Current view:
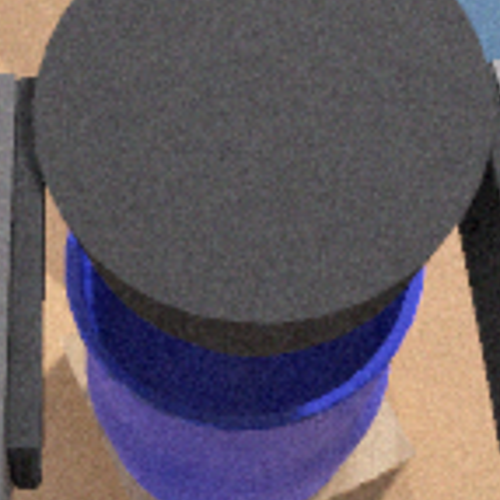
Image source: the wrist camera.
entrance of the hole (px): x=245, y=255
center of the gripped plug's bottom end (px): x=256, y=226
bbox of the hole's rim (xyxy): [78, 107, 410, 415]
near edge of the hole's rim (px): x=231, y=415
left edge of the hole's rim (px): x=79, y=243
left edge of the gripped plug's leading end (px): x=120, y=217
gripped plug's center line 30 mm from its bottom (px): x=264, y=99
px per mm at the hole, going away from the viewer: 9.6
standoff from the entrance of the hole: 3 mm
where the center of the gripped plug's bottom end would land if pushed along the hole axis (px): x=255, y=234
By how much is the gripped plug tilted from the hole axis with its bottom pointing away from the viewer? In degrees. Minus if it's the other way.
1
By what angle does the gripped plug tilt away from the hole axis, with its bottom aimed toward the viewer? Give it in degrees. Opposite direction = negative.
-1
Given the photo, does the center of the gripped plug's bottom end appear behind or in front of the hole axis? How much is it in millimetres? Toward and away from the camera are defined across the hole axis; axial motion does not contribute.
behind, 2 mm
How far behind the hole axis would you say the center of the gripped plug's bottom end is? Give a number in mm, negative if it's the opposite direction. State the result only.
2
